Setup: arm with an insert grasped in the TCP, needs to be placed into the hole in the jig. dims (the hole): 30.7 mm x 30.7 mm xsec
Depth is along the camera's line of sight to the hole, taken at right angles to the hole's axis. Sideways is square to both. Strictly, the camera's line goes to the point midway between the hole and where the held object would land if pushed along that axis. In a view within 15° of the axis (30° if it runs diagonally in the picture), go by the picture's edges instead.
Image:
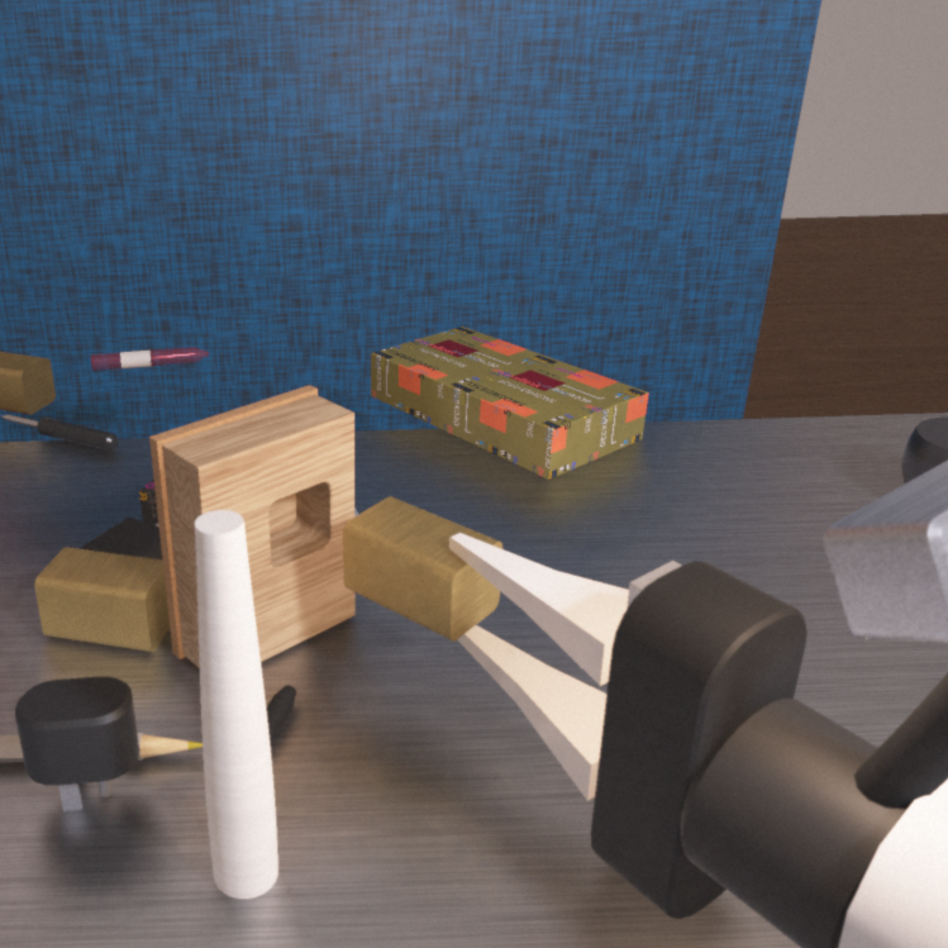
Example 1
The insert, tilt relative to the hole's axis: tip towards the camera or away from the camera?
Towards

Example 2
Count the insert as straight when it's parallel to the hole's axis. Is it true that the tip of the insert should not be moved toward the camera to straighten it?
Yes

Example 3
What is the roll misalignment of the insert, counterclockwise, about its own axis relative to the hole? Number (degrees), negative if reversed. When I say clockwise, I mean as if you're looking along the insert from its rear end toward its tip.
1.7

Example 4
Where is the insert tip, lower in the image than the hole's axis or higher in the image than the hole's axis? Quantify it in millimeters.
Higher, 8.1 mm

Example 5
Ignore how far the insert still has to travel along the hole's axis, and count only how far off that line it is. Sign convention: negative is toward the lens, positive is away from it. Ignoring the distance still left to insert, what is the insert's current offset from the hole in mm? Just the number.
9.4

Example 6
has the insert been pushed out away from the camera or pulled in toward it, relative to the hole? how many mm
pushed out away from the camera, 9.4 mm

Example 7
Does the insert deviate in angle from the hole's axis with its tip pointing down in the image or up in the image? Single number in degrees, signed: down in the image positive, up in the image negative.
5.2
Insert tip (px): [369, 542]
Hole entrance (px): [301, 525]
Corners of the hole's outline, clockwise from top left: [269, 503], [330, 479], [331, 545], [272, 571]
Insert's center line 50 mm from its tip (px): [475, 590]
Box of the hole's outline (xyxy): [269, 479, 331, 571]
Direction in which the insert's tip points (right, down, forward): [-0.72, -0.31, 0.62]
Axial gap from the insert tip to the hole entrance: 26.9 mm
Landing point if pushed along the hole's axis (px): [325, 516]
